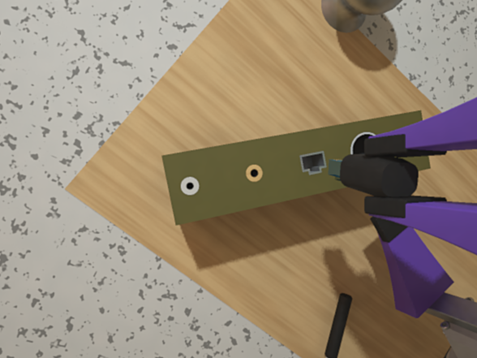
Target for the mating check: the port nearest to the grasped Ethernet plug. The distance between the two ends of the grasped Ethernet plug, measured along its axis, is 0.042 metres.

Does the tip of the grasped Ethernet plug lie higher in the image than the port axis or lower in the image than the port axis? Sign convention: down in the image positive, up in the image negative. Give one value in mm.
3.9
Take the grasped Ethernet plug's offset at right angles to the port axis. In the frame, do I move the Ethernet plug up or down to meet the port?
up
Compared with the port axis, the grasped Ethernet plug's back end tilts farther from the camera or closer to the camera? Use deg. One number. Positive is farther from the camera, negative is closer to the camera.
-3
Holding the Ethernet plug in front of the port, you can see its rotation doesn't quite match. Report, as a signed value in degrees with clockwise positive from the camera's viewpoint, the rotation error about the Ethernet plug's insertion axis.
+11 degrees
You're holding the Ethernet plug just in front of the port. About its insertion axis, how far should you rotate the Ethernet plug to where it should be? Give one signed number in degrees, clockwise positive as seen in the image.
-11°
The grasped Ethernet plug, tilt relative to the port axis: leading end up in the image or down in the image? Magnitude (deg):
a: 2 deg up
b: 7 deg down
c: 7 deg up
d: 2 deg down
c
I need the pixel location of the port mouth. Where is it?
[313, 161]
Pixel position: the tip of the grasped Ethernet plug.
[340, 167]
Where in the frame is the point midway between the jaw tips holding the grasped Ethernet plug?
[384, 176]
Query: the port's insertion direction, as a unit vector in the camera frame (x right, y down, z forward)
[-0.22, 0.00, 0.98]
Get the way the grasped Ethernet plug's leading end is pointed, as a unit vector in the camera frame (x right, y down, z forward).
[-0.18, -0.12, 0.98]
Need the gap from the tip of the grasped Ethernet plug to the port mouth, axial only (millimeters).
28.6 mm
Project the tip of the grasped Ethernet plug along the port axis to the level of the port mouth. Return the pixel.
[313, 168]
